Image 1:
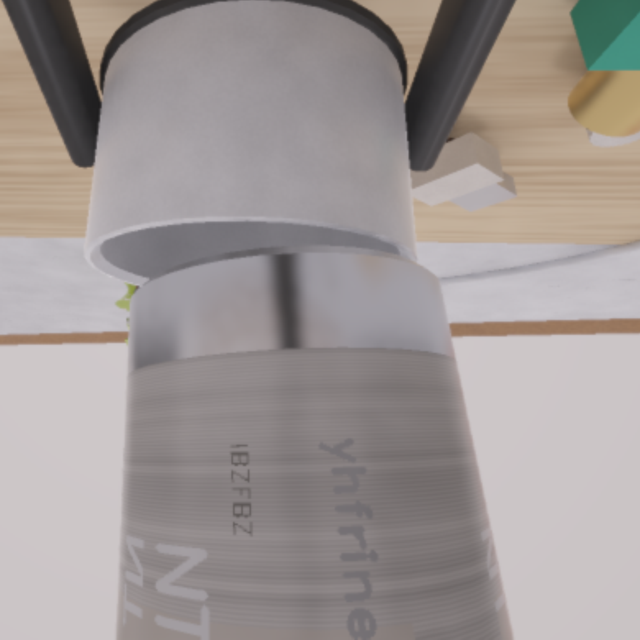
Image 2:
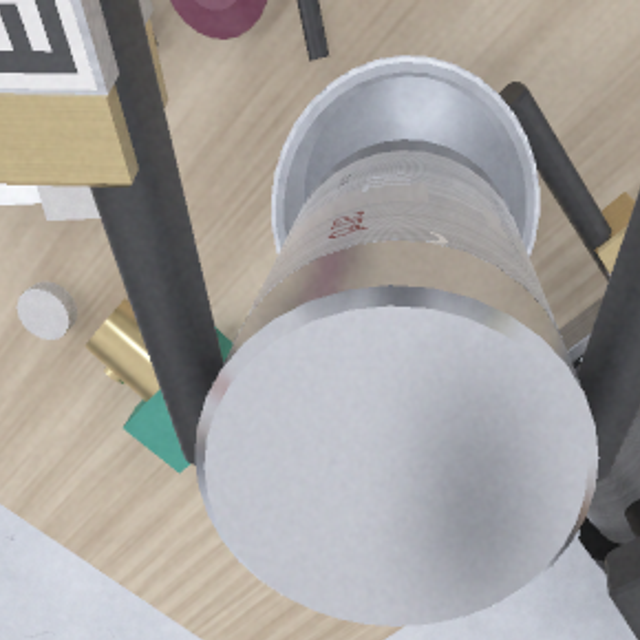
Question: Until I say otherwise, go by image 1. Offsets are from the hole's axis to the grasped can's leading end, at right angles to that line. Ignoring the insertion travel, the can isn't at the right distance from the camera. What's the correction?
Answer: Move it farther from the camera.
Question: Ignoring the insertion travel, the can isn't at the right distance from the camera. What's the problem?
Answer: It's too close to the camera.
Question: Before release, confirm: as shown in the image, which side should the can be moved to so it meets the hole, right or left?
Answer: Left
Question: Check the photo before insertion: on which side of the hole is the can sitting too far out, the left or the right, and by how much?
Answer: The right, 7.5 mm
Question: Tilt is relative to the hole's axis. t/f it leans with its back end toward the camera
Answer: true
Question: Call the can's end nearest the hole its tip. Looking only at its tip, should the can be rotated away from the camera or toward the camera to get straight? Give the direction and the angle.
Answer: Toward the camera, 5°
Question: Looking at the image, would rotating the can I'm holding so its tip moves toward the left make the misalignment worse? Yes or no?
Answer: Yes
